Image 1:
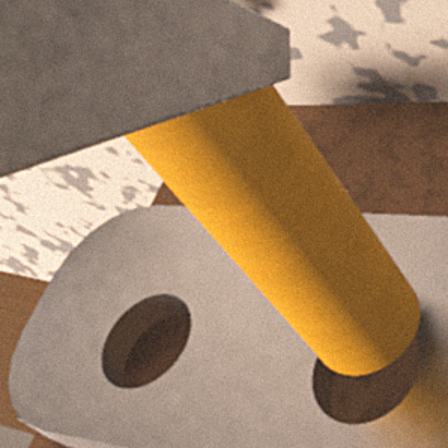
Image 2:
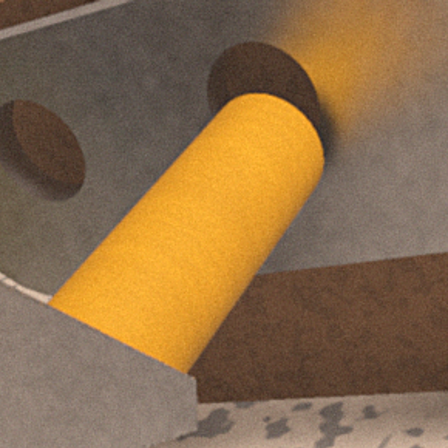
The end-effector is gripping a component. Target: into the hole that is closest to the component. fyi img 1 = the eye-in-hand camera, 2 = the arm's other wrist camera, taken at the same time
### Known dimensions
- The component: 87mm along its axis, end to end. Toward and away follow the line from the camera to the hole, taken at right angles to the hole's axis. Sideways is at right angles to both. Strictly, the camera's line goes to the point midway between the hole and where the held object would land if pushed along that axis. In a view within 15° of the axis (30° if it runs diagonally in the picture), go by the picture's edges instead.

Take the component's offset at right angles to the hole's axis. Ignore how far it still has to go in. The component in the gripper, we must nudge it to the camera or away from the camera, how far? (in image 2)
To the camera, 3.2 mm.
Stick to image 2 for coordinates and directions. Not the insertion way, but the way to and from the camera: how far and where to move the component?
3.2 mm closer to the camera
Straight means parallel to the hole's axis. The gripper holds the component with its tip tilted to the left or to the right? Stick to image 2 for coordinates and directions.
The tip is tilted to the left.
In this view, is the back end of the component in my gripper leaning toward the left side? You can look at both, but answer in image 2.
No
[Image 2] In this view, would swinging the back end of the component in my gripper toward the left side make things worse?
No
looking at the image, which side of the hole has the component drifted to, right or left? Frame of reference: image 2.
right
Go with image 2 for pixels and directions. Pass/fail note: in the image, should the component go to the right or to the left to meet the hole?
To the left
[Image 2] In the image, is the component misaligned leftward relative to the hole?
No
